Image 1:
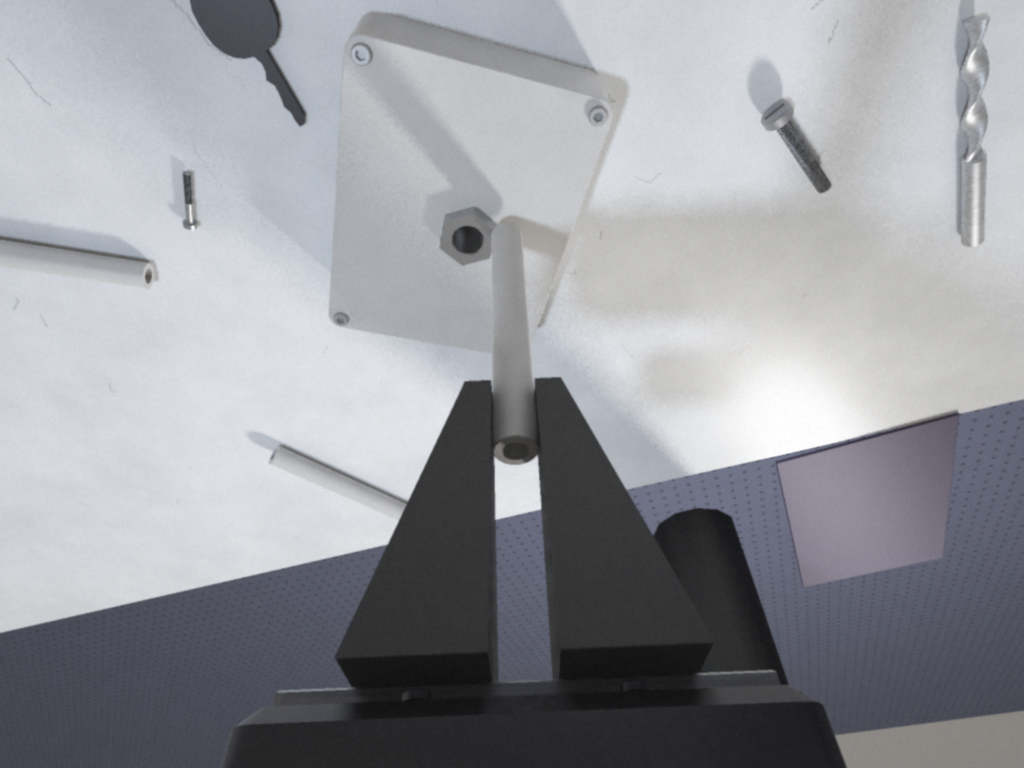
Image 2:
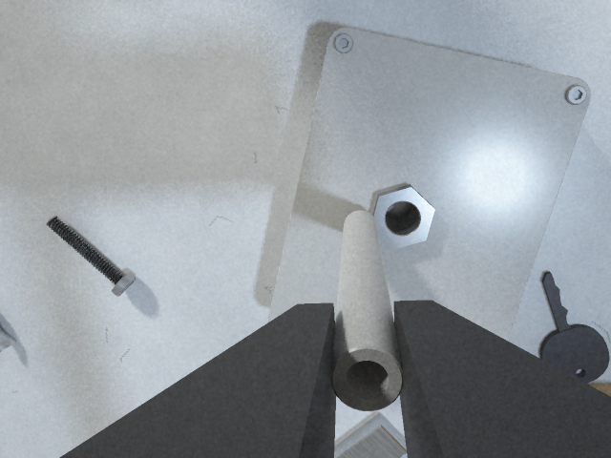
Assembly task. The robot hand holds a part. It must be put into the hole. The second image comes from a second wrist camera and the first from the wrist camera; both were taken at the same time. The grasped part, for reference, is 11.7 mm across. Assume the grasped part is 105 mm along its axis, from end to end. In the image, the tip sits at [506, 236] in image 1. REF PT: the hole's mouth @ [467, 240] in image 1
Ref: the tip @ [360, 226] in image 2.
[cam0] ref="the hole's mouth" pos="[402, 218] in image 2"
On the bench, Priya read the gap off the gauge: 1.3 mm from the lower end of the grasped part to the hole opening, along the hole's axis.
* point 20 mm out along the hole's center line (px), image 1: [466, 269]
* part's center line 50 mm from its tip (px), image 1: [510, 317]
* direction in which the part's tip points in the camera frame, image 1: [-0.03, -0.69, 0.72]
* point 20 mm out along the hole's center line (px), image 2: [408, 232]
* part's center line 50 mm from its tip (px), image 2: [362, 271]
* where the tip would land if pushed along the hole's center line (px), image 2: [360, 225]
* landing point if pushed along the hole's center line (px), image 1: [506, 234]
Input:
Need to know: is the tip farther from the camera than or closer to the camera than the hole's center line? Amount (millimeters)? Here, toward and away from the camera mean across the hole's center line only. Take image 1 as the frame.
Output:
closer, 2.8 mm
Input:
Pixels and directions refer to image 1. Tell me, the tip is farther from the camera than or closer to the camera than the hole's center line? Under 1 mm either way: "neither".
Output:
closer
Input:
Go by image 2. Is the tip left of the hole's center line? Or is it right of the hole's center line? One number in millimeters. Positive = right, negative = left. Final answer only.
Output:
-14.8
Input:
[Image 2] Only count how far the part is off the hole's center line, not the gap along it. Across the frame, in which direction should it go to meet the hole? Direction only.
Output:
right
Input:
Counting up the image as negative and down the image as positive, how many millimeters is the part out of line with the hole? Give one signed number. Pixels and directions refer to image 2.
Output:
+2.8 mm
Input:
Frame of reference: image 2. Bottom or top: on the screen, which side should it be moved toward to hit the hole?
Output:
top
